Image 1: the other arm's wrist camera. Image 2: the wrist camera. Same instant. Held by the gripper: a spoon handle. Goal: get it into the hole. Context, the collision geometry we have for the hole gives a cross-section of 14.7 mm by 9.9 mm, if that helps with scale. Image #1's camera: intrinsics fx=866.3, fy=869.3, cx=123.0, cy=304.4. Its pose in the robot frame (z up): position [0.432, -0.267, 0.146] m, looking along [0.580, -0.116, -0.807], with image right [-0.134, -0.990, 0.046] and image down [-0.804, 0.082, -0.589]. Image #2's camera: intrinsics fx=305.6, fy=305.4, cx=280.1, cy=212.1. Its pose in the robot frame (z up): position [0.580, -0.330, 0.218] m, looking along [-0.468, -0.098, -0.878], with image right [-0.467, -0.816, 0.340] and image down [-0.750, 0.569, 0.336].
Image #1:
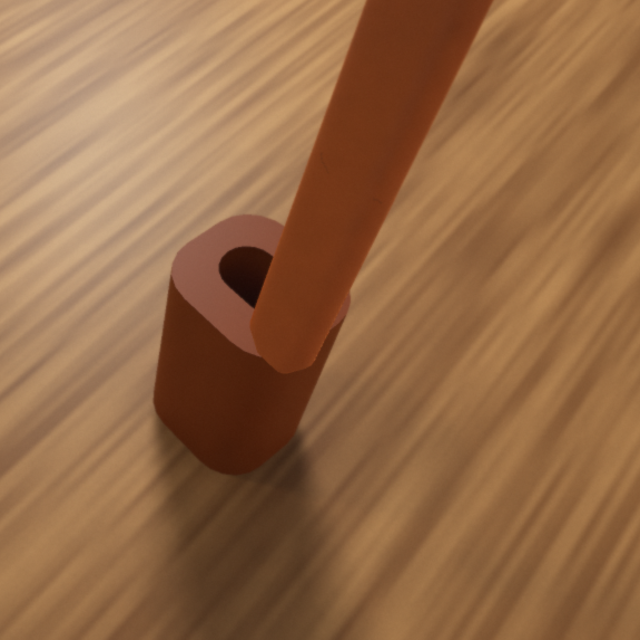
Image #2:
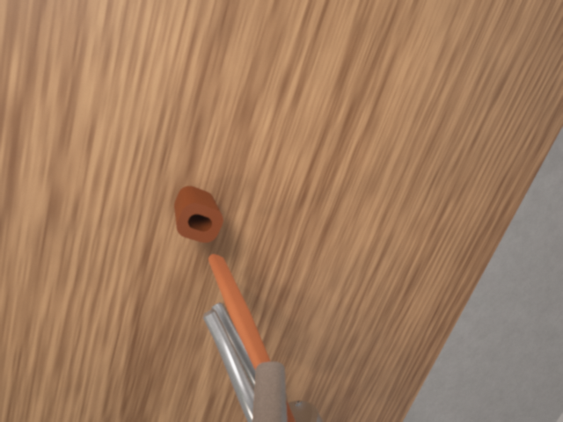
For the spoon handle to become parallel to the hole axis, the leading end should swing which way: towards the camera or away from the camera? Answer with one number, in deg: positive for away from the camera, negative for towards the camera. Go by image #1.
+1

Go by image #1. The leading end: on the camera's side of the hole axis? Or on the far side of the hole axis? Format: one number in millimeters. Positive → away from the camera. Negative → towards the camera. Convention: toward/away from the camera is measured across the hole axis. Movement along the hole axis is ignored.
-19.9

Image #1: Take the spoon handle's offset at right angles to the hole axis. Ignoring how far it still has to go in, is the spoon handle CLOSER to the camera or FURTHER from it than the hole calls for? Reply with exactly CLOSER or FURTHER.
CLOSER

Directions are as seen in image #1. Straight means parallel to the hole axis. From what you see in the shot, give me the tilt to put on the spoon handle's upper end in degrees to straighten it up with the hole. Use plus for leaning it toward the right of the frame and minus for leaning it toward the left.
-2°

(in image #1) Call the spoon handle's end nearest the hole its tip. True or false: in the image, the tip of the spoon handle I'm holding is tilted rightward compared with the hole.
False

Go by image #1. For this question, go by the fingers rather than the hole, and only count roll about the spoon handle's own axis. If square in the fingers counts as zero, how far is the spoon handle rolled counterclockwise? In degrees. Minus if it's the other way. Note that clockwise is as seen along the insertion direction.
-31

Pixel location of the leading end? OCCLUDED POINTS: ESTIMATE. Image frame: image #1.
(275, 356)

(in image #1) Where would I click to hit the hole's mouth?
(260, 279)

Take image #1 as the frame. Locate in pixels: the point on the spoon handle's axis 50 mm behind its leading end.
(407, 45)

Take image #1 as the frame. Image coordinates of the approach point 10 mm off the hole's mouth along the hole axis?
(272, 238)

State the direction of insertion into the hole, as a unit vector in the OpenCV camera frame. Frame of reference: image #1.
[-0.05, 0.59, 0.81]

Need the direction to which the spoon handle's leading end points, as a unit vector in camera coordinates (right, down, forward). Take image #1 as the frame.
[-0.09, 0.59, 0.80]

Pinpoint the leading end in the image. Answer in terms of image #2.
(215, 256)

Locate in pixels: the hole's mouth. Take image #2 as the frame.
(200, 222)

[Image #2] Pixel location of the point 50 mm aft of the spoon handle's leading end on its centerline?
(235, 303)

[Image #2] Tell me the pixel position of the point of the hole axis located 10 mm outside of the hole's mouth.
(202, 229)

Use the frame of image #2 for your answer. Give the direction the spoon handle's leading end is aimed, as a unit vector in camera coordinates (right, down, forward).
[-0.38, -0.31, 0.87]

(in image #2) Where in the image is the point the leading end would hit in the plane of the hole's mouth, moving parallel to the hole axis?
(212, 249)

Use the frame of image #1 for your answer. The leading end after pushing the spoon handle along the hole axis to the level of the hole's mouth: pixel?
(262, 393)
